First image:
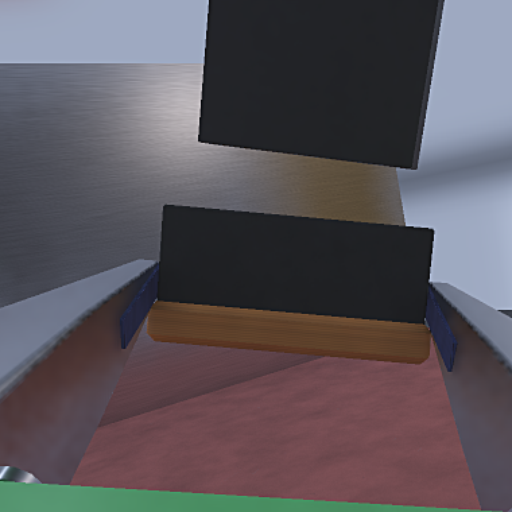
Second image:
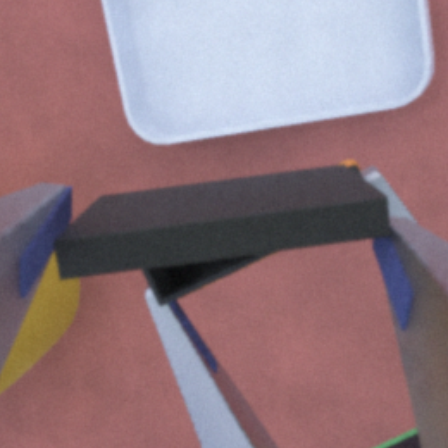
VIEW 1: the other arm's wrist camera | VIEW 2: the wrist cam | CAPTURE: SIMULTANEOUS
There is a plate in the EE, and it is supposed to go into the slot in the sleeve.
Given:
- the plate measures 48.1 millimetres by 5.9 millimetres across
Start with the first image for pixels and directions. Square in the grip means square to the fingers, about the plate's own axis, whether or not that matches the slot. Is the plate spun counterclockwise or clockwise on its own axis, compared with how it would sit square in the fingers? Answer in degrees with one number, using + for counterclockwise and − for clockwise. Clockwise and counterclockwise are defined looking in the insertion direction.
+13
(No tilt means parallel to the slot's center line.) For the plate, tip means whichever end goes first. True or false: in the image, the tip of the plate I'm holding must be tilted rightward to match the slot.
True
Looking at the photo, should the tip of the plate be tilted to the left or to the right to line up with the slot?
To the right.
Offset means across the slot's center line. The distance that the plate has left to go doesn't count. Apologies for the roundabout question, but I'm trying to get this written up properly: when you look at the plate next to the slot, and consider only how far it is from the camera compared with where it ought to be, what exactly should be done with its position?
Move it closer to the camera
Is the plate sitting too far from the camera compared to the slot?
Yes
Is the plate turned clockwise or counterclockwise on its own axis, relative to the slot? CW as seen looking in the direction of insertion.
clockwise
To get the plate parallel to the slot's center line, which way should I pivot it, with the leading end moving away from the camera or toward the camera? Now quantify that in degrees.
toward, 9 degrees
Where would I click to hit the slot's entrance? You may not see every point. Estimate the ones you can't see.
(299, 218)
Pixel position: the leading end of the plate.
(303, 155)
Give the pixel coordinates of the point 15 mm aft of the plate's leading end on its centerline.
(312, 81)
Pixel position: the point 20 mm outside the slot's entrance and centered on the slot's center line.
(308, 115)
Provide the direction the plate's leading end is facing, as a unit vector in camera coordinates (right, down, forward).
[-0.13, 0.96, 0.24]
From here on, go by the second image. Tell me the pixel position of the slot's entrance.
(256, 236)
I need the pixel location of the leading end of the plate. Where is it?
(224, 194)
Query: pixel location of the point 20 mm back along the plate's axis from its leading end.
(224, 211)
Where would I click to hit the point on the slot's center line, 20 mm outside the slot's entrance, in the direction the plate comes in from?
(249, 244)
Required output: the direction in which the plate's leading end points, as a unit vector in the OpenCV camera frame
[-0.06, -0.24, 0.97]
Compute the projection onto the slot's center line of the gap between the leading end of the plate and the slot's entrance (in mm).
14 mm
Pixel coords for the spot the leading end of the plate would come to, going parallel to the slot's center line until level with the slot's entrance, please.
(232, 193)
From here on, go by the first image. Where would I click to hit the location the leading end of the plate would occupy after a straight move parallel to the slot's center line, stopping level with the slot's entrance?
(298, 222)
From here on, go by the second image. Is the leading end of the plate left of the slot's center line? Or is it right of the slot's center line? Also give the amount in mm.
left, 5 mm
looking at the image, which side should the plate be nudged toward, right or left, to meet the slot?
right
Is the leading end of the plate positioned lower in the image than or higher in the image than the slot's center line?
higher
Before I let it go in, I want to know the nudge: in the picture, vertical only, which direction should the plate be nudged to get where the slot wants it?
Down
